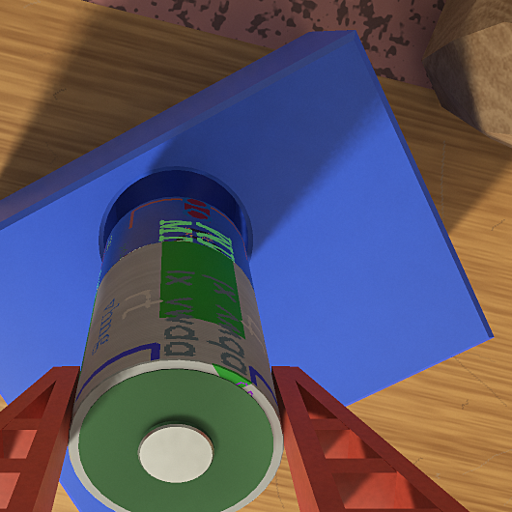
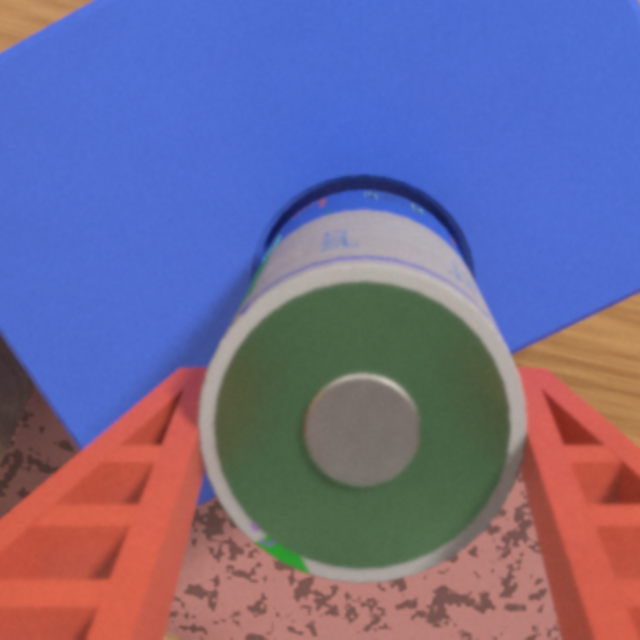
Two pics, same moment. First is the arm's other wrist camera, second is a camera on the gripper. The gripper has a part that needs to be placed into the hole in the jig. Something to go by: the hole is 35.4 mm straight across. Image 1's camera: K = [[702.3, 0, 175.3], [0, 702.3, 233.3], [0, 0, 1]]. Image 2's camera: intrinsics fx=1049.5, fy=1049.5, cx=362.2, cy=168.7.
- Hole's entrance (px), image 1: (175, 242)
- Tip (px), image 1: (175, 262)
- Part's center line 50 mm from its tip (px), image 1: (175, 402)
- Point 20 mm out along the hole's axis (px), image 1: (175, 268)
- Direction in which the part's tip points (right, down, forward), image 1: [0.00, -0.43, 0.90]
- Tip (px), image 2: (363, 293)
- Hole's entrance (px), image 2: (362, 282)
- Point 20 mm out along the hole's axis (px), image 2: (362, 333)
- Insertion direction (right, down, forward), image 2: [0.00, -0.27, 0.96]
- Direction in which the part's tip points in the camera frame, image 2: [0.00, -0.10, 0.99]
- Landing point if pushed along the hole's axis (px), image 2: (363, 271)
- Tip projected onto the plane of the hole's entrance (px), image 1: (175, 250)

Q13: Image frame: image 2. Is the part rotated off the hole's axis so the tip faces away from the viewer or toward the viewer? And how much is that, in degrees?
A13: Away, 10 deg

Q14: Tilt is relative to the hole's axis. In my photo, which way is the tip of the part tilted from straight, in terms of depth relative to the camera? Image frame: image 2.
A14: Away from the camera

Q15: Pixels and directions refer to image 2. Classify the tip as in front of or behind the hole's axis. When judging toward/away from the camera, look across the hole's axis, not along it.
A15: In front

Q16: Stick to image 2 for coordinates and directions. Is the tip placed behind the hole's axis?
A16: No

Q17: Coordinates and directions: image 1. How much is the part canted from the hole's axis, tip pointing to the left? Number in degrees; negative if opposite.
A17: 0
